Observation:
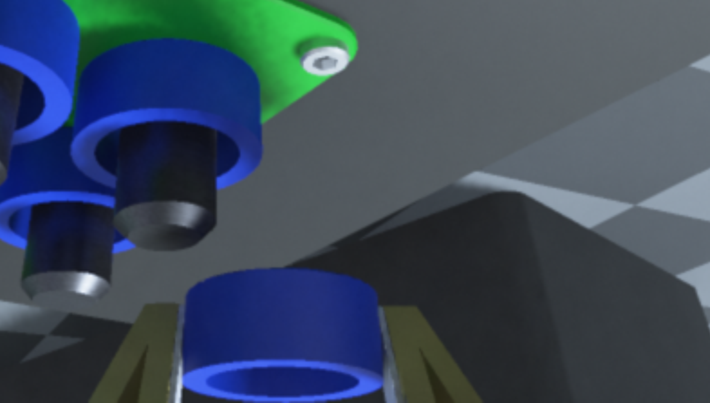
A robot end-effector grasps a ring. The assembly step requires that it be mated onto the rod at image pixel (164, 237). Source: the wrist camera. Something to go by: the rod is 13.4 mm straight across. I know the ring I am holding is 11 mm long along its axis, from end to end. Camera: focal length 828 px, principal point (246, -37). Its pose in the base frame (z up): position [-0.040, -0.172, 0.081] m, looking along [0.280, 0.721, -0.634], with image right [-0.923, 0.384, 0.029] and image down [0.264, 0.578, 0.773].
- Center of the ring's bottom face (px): (281, 296)
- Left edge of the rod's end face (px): (127, 238)
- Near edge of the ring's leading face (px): (286, 266)
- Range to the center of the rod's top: 11.2 cm
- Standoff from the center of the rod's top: 4 mm
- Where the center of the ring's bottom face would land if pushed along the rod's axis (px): (279, 268)
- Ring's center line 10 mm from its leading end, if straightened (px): (285, 376)
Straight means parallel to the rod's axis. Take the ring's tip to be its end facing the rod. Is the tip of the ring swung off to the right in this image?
Yes.
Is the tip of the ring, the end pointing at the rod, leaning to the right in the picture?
Yes
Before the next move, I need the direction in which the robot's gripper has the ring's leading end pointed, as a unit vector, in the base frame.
[-0.05, -0.02, -1.00]
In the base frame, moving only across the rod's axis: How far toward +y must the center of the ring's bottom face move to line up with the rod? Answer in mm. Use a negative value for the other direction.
-17
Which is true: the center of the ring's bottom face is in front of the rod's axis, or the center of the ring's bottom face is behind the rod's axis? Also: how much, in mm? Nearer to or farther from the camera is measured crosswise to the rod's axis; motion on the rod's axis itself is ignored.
Behind, 12 mm
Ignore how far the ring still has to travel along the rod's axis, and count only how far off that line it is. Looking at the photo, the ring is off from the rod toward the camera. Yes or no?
No
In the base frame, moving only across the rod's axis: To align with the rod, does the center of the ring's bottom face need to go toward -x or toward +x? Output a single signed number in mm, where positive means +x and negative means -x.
9
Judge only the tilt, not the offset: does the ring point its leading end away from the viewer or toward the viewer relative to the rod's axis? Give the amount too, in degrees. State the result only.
Toward, 2 degrees
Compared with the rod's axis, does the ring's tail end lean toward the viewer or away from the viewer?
Away
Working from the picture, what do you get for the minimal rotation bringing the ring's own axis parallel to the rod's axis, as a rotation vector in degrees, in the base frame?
[1, -3, 0]
